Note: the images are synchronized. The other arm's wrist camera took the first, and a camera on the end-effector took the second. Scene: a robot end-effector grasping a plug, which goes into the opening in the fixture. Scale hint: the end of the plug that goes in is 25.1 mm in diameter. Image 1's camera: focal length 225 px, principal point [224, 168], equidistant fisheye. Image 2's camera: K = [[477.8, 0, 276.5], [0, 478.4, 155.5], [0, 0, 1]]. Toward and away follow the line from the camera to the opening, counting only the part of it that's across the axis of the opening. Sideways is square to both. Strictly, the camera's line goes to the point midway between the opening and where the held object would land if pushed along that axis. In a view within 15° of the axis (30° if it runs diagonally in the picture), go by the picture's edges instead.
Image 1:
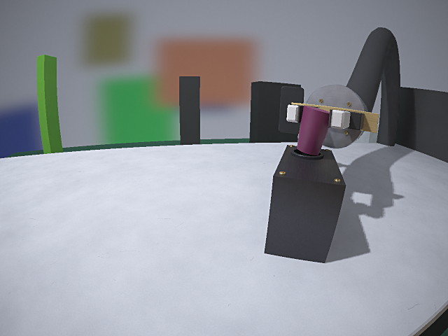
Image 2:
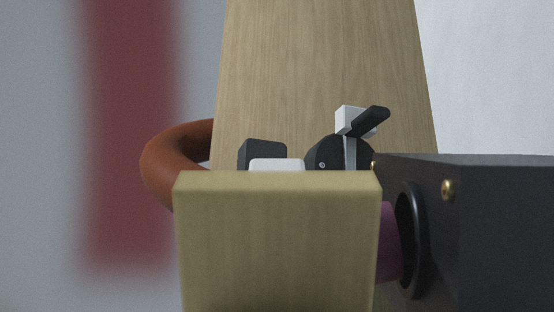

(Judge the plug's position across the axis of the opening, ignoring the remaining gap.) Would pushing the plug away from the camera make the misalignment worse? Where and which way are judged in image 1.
No
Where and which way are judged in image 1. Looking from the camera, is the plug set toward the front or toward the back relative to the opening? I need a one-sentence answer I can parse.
It is set toward the front.
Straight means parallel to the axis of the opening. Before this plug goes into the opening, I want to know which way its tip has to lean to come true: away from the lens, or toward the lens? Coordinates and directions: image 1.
Toward the lens
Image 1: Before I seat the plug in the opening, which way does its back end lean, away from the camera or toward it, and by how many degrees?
Toward the camera, by 2 degrees.
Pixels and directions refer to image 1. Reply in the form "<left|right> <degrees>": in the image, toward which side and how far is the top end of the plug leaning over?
right 9
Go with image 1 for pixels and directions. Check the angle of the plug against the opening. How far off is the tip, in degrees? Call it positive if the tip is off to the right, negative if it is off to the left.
-9°
